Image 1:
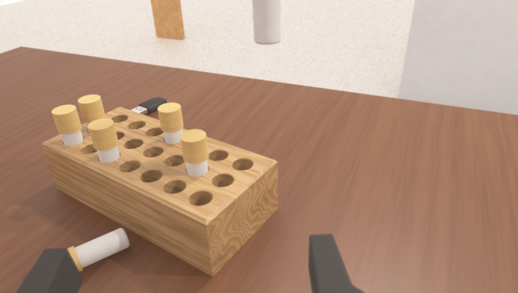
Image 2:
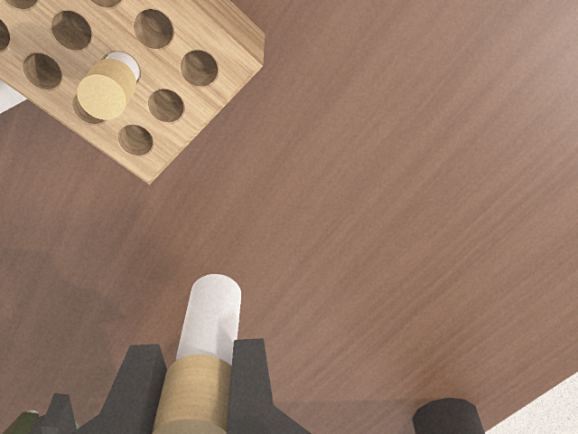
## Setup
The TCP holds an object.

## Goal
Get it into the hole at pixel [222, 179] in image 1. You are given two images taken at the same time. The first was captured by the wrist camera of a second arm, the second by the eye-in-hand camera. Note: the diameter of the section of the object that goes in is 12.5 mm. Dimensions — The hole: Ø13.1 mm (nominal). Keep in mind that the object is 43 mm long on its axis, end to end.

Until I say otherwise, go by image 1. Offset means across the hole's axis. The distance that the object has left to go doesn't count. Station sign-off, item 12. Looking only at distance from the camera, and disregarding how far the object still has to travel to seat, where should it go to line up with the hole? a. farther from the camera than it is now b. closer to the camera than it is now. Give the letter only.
a

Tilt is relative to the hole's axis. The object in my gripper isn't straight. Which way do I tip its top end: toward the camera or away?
Toward the camera.

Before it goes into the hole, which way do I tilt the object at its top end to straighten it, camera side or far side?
Camera side

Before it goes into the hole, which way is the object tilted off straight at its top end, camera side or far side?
Far side

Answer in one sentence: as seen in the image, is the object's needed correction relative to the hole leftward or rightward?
Its needed correction is leftward.
